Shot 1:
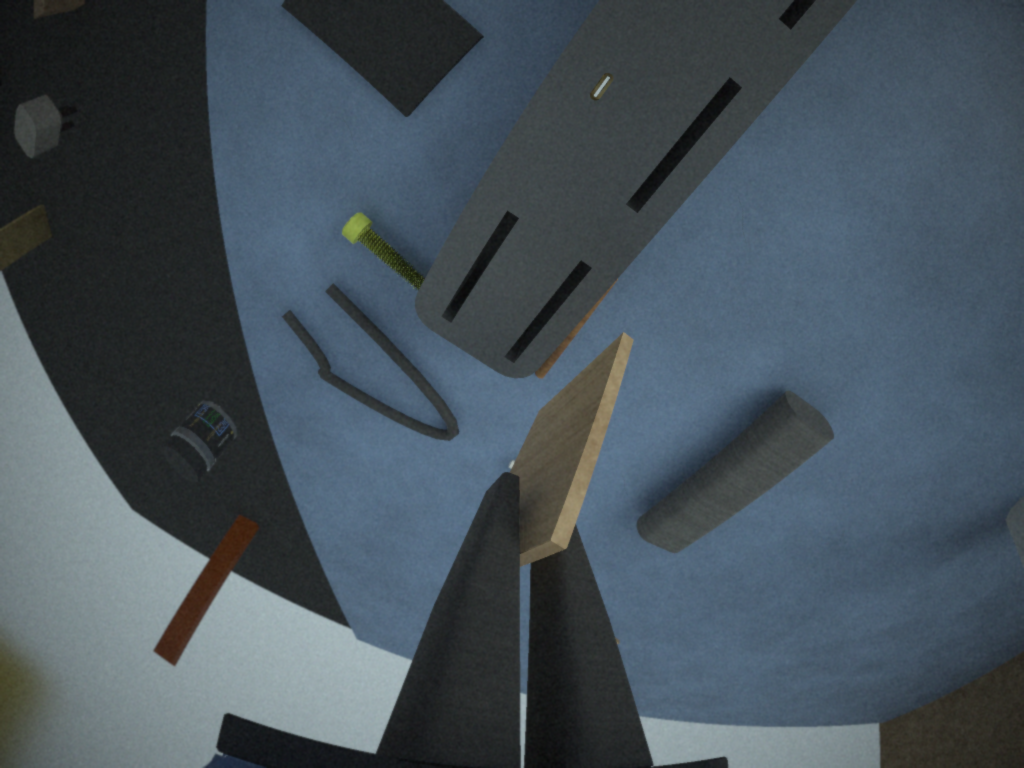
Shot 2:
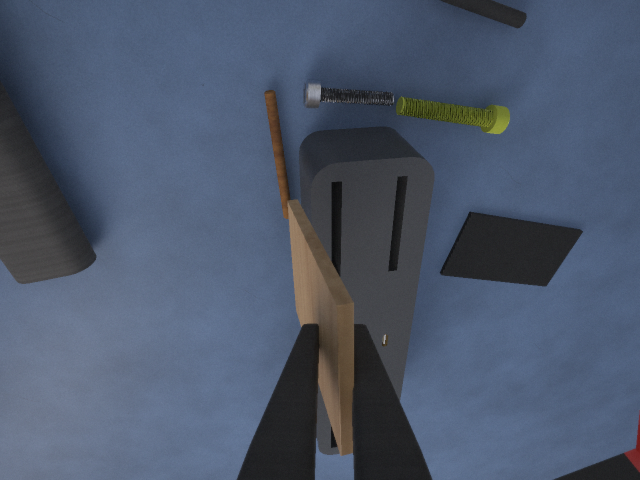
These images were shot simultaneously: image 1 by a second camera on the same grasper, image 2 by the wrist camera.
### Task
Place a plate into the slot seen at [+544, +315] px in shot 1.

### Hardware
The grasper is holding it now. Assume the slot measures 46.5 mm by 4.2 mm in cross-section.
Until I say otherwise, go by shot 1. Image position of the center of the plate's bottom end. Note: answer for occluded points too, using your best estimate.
[581, 378]

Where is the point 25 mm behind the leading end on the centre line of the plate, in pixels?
[557, 438]

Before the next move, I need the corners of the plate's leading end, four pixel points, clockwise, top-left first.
[539, 410], [623, 331], [633, 339], [547, 416]

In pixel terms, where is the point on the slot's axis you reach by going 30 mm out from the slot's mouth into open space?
[524, 370]

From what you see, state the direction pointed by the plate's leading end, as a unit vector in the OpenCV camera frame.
[0.36, -0.65, 0.67]

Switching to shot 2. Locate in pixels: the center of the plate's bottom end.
[296, 257]

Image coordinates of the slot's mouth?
[336, 233]

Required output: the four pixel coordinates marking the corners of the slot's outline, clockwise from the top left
[331, 182], [342, 181], [340, 276], [331, 277]

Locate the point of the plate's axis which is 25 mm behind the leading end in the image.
[310, 293]

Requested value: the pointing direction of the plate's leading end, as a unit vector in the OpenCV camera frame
[-0.23, -0.42, 0.88]

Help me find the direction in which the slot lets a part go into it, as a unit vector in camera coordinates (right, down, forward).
[-0.16, -0.54, 0.83]

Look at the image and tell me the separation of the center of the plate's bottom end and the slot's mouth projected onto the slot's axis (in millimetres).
16

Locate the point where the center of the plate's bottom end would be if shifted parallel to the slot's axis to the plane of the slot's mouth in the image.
[292, 235]

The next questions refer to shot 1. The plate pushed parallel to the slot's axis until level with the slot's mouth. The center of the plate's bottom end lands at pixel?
[587, 349]

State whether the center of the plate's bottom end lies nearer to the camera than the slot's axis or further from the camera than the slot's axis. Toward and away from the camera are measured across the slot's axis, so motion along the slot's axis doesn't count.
further

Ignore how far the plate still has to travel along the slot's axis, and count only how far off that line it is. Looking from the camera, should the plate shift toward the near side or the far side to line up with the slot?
Near side

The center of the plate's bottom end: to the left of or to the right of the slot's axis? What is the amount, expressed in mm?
17 mm right

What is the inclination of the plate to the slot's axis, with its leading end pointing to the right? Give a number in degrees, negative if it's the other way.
6.4

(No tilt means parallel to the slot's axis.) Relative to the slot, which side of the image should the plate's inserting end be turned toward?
Left

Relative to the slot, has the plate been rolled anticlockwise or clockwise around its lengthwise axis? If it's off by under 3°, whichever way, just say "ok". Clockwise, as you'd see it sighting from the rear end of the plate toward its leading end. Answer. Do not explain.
ok

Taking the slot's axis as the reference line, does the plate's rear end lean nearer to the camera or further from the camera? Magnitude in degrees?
5.5° further

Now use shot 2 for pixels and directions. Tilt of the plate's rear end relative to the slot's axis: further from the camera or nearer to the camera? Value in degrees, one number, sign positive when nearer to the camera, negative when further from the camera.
6.5

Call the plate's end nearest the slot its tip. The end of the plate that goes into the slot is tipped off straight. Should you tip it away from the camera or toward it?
toward

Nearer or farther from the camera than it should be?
nearer

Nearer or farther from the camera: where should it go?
farther
